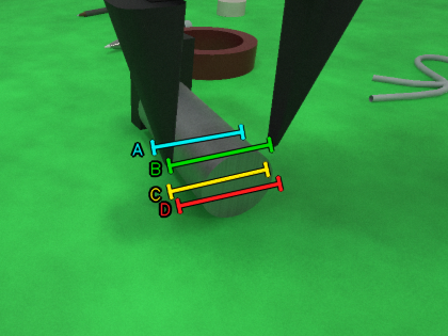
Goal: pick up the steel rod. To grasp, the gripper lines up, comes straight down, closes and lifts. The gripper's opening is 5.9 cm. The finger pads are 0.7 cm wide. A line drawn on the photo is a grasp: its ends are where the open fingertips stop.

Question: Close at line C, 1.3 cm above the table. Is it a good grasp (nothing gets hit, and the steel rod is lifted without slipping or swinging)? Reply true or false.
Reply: false
